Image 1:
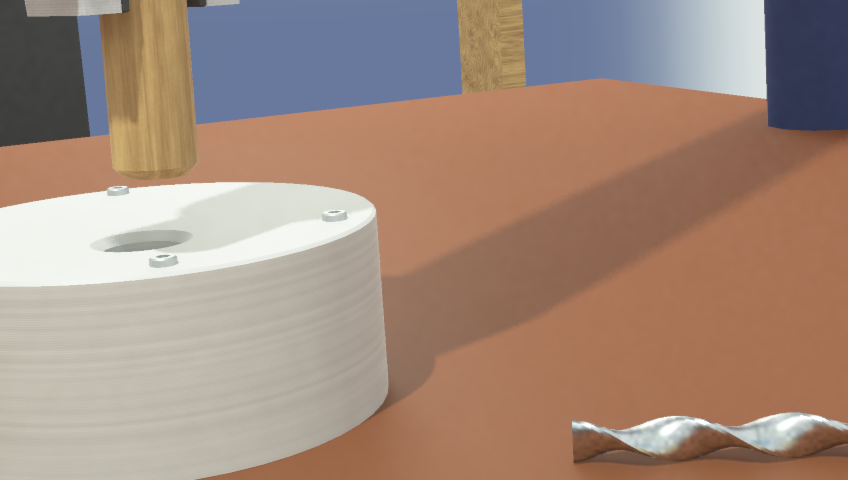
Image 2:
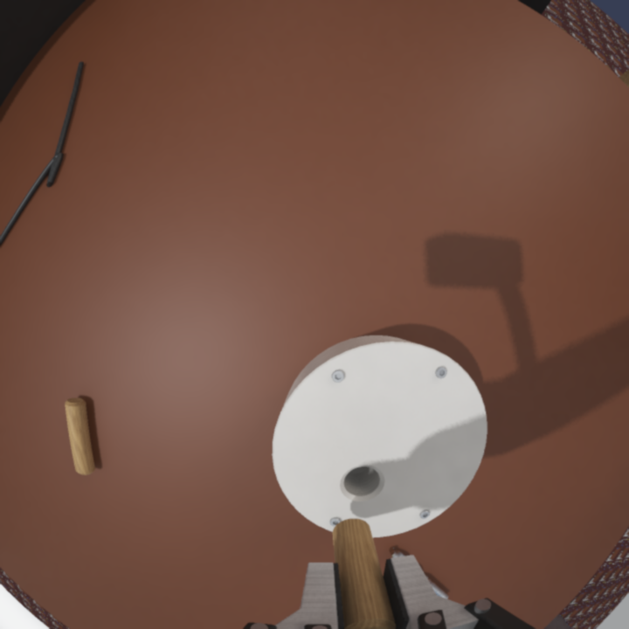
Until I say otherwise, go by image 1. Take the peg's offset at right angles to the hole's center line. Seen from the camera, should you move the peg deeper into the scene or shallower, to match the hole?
Deeper
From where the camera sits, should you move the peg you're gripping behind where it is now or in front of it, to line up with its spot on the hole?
Behind
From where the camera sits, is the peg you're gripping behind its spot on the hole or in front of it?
In front
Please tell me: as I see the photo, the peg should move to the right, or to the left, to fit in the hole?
To the left
